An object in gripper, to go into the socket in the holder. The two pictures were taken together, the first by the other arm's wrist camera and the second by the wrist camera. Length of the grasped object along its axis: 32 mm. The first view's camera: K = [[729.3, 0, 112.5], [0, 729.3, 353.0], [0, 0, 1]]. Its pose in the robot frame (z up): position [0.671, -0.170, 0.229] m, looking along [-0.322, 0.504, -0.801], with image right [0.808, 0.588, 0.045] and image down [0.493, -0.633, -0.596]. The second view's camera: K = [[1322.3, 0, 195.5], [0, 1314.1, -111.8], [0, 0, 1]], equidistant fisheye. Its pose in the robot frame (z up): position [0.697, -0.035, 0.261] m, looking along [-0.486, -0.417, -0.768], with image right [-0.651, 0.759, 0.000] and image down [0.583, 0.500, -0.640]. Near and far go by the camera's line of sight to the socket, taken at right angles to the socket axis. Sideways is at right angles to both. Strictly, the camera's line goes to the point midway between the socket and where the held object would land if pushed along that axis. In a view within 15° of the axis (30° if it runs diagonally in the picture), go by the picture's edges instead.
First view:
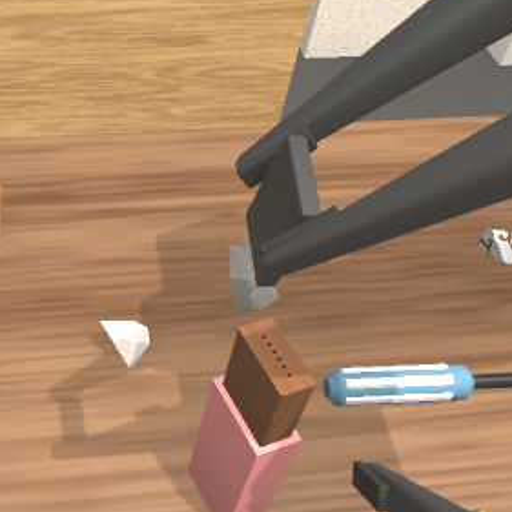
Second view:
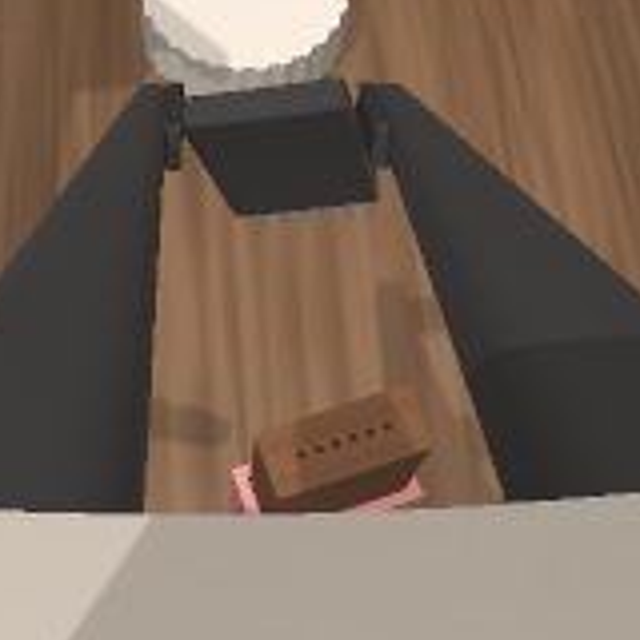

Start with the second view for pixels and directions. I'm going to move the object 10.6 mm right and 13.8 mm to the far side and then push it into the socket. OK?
Not yet. That move goes the wrong way. Swing the object's back end 13° right and 7° to the far side, pivoting on its tip. Turn it 18° counterclockwise, as seen from its back end. Shift the object 10.6 mm right and 13.8 mm to the near side. Then guide it straight in.
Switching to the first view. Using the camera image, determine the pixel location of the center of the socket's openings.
(276, 355)
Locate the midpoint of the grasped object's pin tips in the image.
(248, 268)
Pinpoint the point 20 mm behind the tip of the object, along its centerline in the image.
(280, 214)
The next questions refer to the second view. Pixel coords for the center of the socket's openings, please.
(344, 440)
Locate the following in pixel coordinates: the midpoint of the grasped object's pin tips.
(317, 219)
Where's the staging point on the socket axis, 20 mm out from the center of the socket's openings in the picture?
(360, 398)
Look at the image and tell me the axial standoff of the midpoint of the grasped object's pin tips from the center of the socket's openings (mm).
39.2
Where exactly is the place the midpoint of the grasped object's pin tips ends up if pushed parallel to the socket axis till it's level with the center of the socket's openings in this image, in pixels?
(295, 334)
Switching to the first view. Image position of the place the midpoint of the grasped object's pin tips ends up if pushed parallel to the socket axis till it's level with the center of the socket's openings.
(217, 377)
